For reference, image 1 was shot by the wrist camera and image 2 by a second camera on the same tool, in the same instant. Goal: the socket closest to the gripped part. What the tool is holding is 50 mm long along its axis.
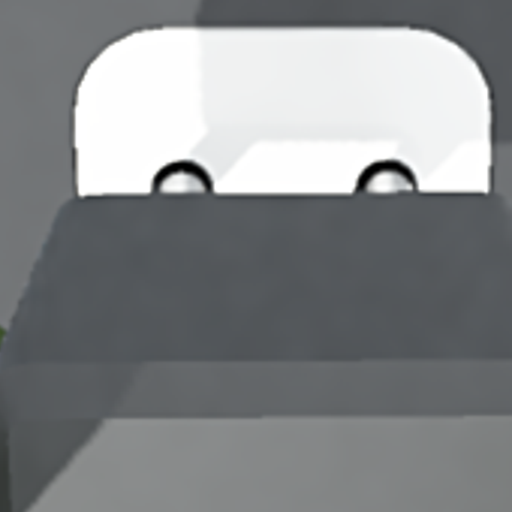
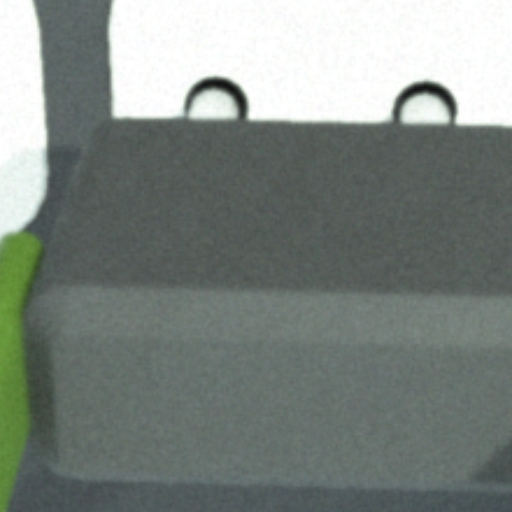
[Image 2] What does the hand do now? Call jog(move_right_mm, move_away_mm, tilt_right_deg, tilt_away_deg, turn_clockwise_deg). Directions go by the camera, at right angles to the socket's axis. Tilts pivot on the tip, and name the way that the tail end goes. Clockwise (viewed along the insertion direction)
jog(0.1, 0.0, 0, 0, 0)
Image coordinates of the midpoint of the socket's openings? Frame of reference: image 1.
(283, 189)
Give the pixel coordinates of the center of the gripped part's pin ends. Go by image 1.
(285, 193)
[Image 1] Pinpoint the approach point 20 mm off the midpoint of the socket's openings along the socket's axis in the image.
(286, 277)
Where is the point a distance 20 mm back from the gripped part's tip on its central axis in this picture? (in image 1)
(287, 283)
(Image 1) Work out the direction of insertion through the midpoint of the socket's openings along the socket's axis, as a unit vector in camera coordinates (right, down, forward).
[-0.01, -0.24, 0.97]
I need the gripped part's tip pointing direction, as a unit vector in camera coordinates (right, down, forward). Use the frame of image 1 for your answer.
[-0.01, -0.24, 0.97]
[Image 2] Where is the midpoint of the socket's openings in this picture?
(320, 108)
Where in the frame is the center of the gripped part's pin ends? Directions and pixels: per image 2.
(319, 112)
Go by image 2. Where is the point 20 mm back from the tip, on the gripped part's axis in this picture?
(314, 209)
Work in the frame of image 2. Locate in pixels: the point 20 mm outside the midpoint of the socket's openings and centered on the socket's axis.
(316, 204)
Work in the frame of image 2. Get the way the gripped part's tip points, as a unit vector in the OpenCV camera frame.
[0.04, -0.49, 0.87]
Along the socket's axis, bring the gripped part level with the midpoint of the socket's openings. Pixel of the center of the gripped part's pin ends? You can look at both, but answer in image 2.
(319, 108)
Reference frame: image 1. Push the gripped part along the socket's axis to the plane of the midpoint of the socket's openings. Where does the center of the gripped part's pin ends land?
(285, 189)
